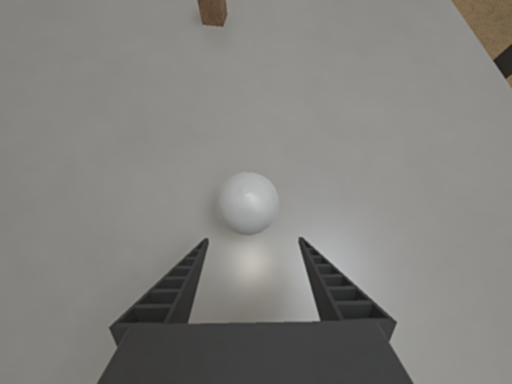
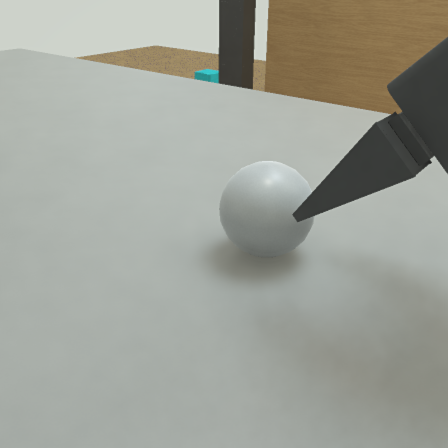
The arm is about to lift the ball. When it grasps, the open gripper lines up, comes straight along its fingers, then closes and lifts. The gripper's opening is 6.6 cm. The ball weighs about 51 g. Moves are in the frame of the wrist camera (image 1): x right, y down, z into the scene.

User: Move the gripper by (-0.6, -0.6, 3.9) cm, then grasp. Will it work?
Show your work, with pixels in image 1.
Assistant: Open fingertips: (212, 223) and (282, 222)
Their height above the table: 0.9 cm
Way in: clear.
The fingers overlap it by 2.2 cm from their tips.
They meet a corner or a slope.
That's too steep for friction to hold.
Answer: No.

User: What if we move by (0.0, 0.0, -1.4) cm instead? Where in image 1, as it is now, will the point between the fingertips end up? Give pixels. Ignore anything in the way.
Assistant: (253, 245)

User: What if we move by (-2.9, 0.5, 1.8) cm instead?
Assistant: (218, 240)
